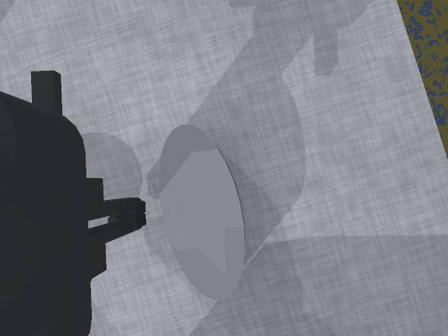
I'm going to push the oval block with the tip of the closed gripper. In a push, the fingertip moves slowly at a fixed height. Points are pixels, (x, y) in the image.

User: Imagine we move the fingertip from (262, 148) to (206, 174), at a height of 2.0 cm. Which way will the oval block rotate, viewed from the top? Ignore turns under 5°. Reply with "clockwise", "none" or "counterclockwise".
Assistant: counterclockwise
